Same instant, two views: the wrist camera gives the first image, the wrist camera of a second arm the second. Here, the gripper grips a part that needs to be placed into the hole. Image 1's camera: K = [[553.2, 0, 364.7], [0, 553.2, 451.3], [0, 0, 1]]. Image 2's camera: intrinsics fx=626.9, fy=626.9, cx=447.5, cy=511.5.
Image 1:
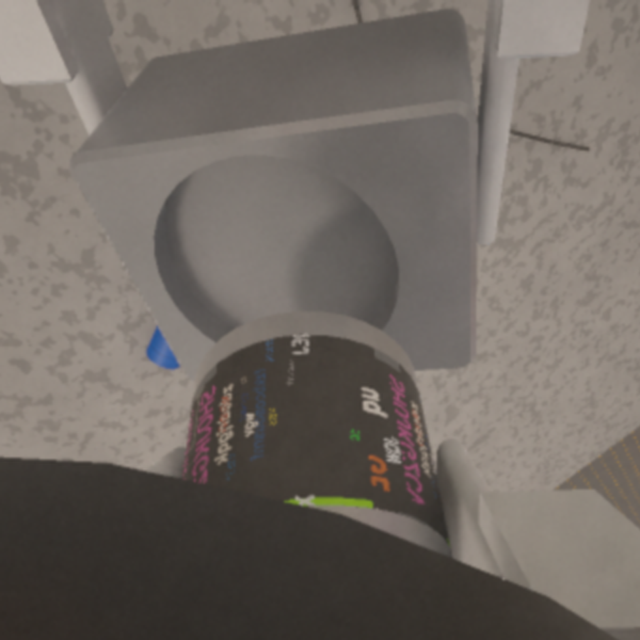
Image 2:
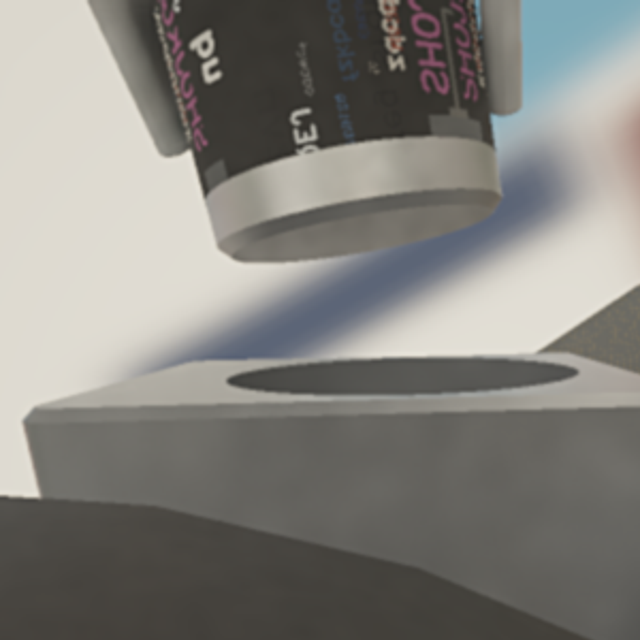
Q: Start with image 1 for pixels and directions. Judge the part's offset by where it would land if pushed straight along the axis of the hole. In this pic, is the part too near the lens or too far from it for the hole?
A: Too far
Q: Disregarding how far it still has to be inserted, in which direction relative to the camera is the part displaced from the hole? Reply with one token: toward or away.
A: away
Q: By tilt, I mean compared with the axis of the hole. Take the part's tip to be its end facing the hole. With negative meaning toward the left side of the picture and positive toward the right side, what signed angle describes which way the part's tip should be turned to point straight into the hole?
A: +9°
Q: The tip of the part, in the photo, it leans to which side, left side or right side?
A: left
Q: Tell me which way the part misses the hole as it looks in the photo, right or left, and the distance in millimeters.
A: Right, 13.5 millimeters
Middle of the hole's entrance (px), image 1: (278, 279)
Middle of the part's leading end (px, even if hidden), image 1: (308, 393)
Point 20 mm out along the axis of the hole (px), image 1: (264, 331)
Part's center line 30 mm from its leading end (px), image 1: (312, 492)
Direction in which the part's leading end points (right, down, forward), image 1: [-0.09, -0.80, 0.60]
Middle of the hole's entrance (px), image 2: (405, 371)
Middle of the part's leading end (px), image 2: (363, 237)
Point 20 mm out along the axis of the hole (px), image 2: (400, 254)
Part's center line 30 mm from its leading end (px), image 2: (328, 61)
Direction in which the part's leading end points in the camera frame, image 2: [0.17, 0.94, 0.30]
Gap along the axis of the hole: 24.3 mm
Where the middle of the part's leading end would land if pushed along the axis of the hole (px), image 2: (370, 364)
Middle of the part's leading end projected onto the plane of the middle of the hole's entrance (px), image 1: (319, 329)
